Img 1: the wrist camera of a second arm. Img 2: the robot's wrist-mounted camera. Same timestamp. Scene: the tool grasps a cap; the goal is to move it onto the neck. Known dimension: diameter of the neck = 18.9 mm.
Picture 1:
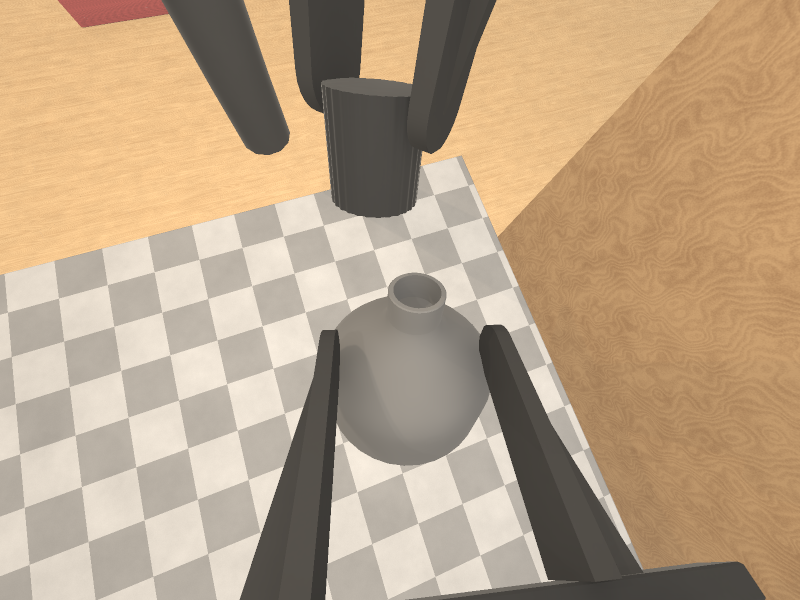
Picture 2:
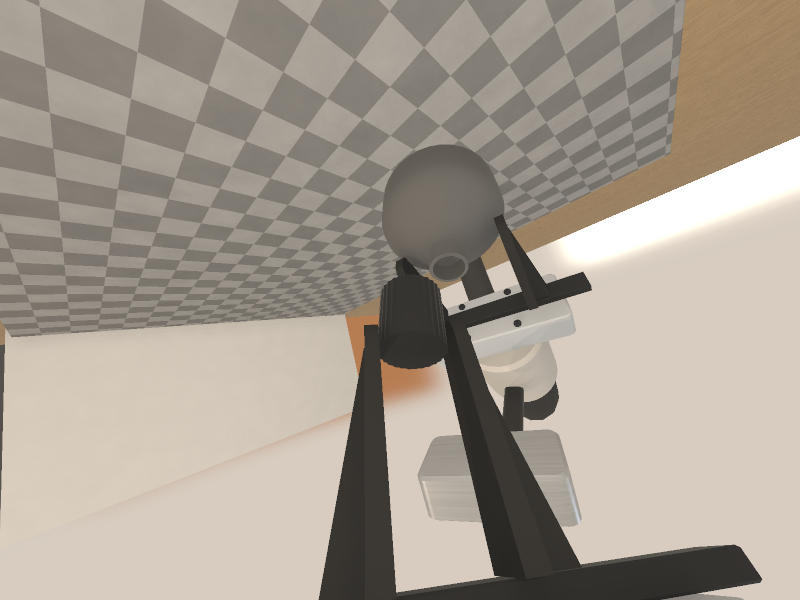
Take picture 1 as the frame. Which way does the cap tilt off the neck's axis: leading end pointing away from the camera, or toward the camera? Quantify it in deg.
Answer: Toward, 1.2°
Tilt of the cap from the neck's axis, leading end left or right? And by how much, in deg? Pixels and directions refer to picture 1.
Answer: Left, 0.9°
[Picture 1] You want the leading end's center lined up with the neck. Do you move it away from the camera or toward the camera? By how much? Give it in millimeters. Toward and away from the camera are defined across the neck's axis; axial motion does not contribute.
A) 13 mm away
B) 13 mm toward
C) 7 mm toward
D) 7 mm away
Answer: B
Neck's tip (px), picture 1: [417, 290]
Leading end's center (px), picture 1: [374, 197]
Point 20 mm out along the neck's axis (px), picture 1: [424, 236]
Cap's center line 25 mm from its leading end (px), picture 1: [376, 94]
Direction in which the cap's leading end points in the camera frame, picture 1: [-0.07, 0.72, 0.69]
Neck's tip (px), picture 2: [448, 268]
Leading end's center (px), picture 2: [410, 296]
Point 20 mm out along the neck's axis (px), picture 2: [453, 299]
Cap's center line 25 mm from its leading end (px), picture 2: [412, 347]
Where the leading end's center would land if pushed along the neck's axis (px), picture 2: [409, 258]
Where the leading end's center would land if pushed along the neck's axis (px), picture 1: [374, 262]
